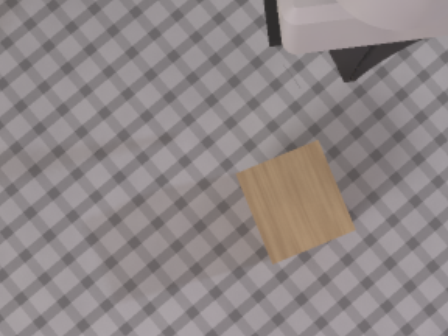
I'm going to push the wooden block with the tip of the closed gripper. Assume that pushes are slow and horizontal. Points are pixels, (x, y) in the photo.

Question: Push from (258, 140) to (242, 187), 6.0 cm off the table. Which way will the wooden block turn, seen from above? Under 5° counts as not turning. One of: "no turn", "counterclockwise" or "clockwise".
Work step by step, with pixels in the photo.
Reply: In the photo, it goes mostly down.
The center of mass is at (294, 204).
The push's line passes left of the center of mass.
Pushing down, left of the center of mass, turns it counterclockwise.
Answer: counterclockwise
